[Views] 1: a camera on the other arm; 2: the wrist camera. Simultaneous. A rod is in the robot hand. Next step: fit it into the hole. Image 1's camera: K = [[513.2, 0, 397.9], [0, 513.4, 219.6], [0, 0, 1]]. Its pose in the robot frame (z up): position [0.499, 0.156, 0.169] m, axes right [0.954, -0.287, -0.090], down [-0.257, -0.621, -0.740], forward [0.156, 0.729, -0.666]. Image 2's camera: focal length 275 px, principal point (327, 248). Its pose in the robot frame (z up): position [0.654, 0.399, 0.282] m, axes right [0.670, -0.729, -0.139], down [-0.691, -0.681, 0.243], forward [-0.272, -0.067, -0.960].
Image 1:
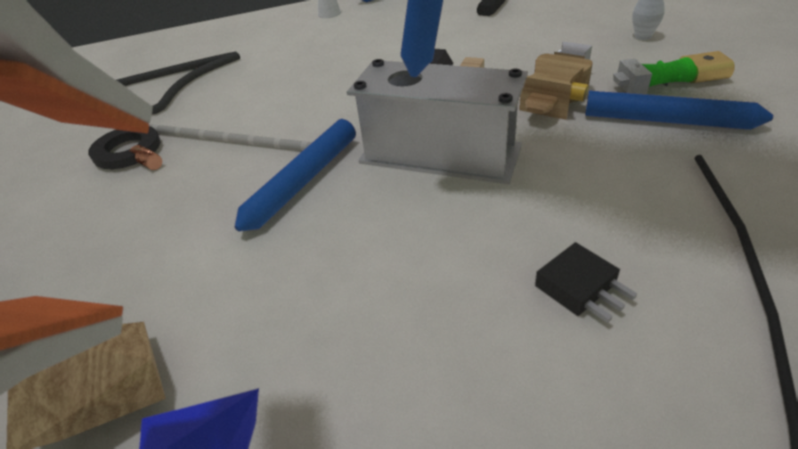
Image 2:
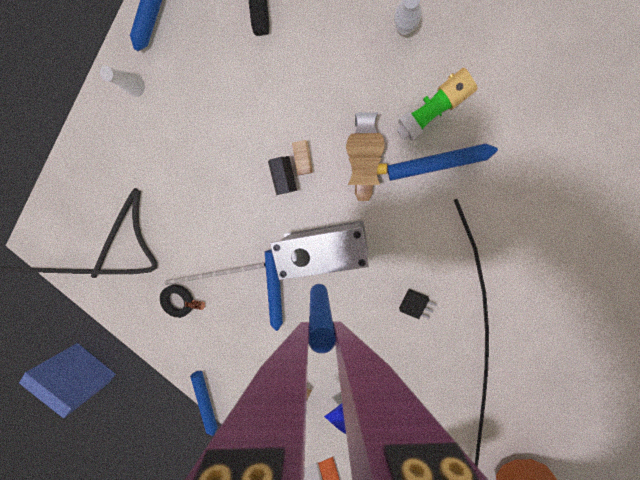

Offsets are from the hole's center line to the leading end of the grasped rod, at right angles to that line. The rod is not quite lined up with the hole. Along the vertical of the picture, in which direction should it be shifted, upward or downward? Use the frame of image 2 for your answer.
Upward
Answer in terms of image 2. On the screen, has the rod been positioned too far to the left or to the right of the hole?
It has been positioned too far to the right.
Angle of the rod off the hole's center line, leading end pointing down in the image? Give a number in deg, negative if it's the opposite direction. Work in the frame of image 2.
5.8
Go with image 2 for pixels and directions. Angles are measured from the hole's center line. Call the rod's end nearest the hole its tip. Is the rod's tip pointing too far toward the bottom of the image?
Yes
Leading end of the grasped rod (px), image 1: (413, 75)
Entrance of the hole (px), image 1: (405, 78)
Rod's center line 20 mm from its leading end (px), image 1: (420, 32)
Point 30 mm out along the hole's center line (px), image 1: (399, 20)
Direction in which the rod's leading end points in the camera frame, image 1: [-0.13, 0.73, 0.67]
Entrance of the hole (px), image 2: (300, 257)
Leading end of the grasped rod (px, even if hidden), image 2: (318, 289)
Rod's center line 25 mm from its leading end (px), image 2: (319, 298)
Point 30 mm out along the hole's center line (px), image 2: (292, 267)
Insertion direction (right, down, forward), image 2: [0.14, -0.24, 0.96]
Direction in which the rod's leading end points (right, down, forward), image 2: [-0.05, -0.15, 0.99]
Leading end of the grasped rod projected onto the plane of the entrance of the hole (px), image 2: (321, 282)
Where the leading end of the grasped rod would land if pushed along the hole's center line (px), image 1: (416, 106)
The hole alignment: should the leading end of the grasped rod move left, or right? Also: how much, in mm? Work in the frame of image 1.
4.3 mm left
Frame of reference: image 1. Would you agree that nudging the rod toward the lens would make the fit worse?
Yes
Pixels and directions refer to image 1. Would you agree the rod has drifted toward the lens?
Yes
